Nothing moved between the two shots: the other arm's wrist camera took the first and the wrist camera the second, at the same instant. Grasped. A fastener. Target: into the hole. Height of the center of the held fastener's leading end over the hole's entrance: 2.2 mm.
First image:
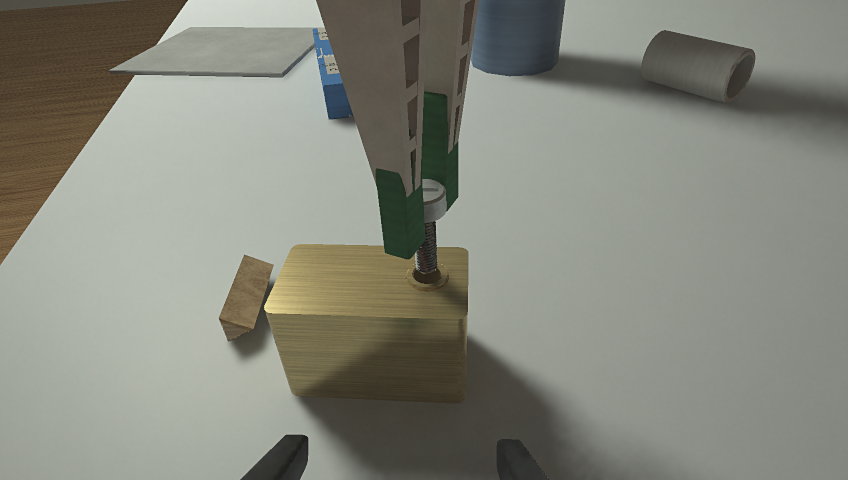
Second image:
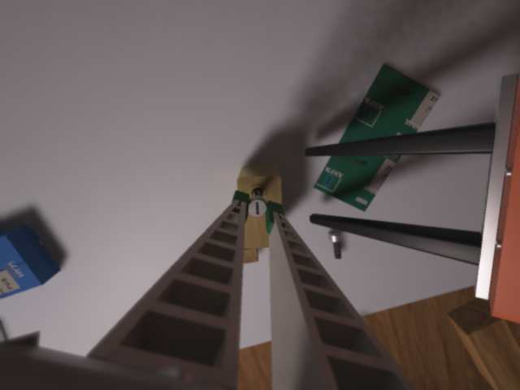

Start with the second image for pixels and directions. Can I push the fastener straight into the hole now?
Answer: Yes. It's lined up and straight, so slide it straight in.
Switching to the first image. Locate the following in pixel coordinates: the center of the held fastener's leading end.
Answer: (426, 266)
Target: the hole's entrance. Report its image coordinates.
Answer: (427, 273)
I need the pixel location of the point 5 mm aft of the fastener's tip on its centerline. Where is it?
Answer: (425, 252)
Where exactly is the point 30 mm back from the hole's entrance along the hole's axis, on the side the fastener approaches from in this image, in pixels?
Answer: (423, 178)
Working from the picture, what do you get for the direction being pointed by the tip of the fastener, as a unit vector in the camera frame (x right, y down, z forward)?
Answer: [0.04, 0.78, 0.62]
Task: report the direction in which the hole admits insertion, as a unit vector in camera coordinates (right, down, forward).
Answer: [0.04, 0.79, 0.61]
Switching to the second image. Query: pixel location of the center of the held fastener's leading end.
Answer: (257, 194)
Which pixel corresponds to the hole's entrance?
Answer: (257, 193)
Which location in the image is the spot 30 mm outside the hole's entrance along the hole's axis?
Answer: (257, 209)
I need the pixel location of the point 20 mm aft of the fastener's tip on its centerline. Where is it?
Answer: (257, 205)
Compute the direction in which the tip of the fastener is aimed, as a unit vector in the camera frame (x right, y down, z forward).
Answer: [-0.01, -0.32, 0.95]
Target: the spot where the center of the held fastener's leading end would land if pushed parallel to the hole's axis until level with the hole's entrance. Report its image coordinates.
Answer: (257, 193)
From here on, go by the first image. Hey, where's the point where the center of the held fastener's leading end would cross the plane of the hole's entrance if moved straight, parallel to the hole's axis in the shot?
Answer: (426, 273)
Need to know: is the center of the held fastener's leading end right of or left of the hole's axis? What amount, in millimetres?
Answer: 0 mm
